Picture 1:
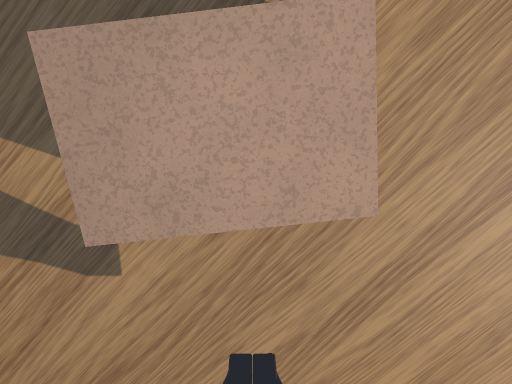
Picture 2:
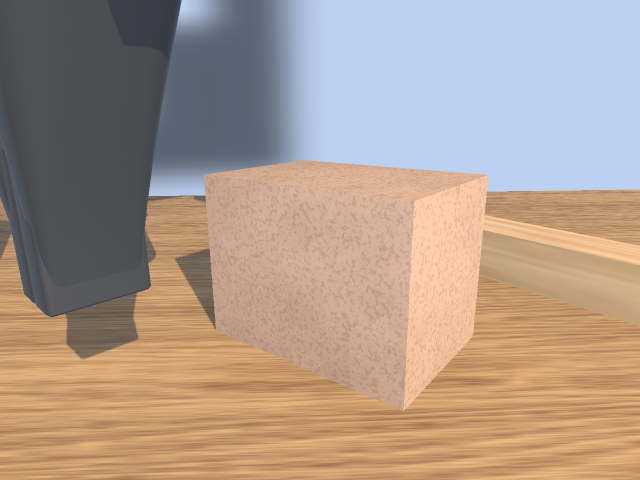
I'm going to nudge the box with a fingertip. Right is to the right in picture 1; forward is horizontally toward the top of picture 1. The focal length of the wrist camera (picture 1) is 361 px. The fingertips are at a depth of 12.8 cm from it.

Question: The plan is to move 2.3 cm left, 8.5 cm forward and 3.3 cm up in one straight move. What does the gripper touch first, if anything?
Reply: Nothing

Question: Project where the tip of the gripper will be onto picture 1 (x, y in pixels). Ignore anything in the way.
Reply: (136, 161)

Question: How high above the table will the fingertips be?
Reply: 8.0 cm

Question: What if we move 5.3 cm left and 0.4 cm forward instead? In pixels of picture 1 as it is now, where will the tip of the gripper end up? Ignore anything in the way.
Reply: (101, 368)

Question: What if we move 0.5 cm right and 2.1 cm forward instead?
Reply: (266, 324)

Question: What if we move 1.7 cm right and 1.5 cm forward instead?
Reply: (300, 340)
